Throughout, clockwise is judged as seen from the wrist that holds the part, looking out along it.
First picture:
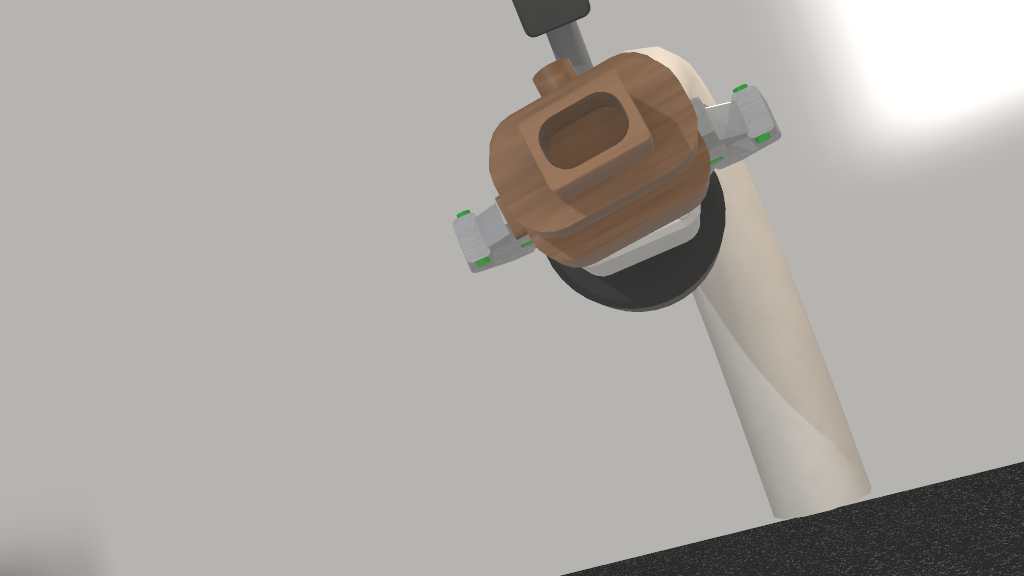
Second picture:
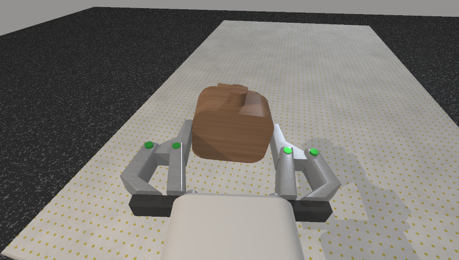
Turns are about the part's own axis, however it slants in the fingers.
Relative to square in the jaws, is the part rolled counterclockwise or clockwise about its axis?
Clockwise
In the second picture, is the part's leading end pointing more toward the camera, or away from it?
Away
